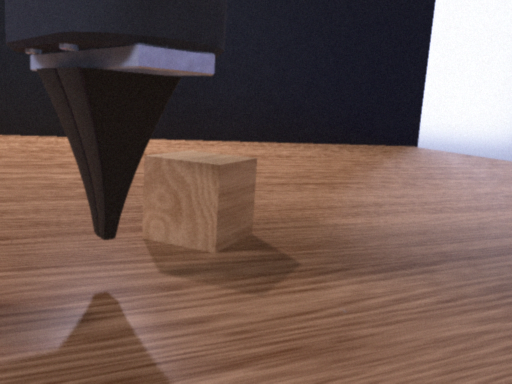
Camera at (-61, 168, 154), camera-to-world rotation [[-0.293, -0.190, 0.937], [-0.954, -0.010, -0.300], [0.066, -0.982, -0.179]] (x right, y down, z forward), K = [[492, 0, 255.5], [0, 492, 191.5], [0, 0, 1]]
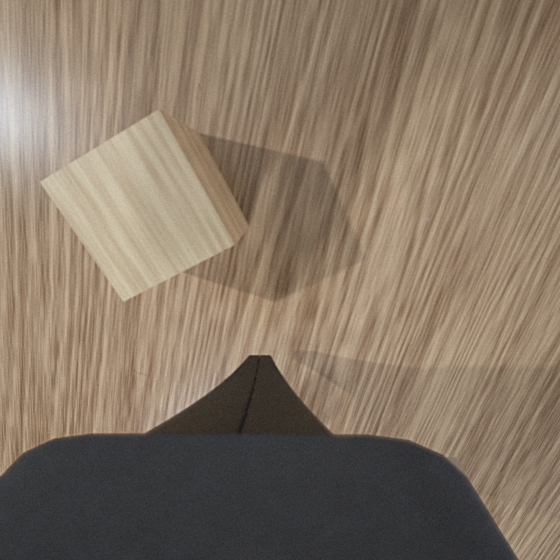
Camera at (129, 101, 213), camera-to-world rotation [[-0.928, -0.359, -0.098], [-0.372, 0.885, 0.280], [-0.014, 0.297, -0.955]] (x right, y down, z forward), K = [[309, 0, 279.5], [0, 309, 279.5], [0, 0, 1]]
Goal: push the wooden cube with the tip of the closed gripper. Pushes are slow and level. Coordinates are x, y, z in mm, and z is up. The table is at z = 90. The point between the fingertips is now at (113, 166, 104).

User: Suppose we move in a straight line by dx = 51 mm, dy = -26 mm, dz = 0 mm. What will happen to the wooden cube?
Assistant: It slides, and turns clockwise by about 30° (seen from above).
